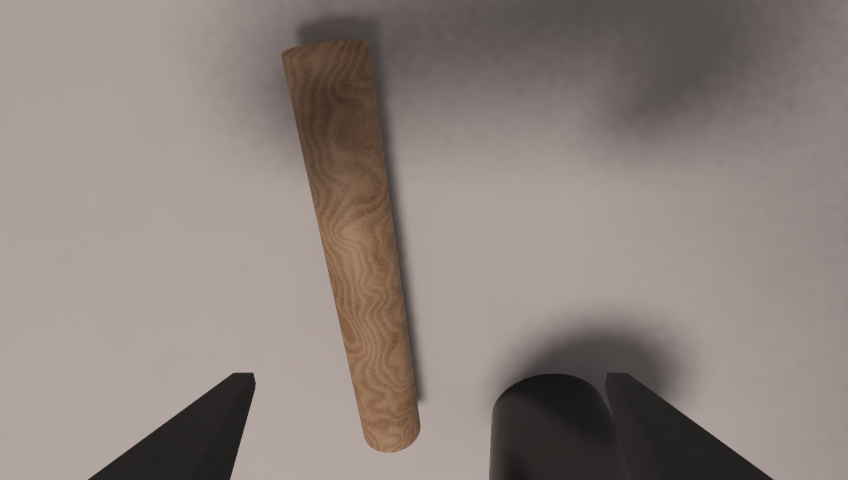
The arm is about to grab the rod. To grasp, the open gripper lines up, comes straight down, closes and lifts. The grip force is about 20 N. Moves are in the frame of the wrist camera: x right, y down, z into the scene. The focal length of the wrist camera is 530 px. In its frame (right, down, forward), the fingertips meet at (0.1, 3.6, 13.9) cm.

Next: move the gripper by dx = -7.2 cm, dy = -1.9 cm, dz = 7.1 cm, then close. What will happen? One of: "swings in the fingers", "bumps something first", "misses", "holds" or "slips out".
bumps something first

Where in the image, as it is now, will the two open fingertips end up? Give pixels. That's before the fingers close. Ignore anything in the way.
(129, 282) and (361, 282)

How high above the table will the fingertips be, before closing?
1.8 cm
